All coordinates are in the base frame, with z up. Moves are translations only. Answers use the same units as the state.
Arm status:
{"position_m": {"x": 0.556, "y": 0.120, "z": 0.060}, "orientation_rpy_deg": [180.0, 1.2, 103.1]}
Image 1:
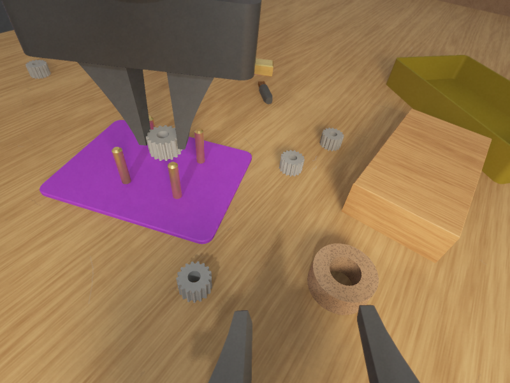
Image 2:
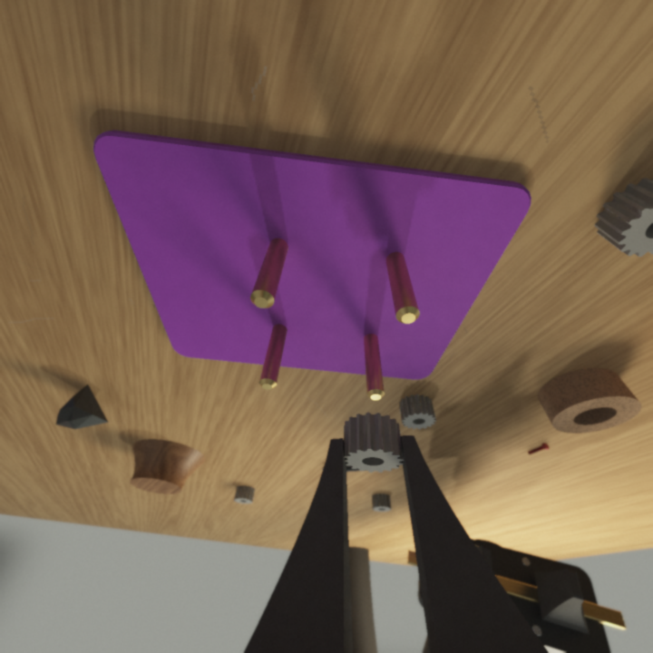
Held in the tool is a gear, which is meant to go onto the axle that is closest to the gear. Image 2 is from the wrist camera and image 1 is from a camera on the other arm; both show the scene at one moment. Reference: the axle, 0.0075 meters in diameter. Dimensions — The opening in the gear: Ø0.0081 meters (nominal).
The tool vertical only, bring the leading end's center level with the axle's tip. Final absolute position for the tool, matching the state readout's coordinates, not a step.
{"x": 0.556, "y": 0.120, "z": 0.047}
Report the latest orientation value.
[180.0, 1.2, 103.1]
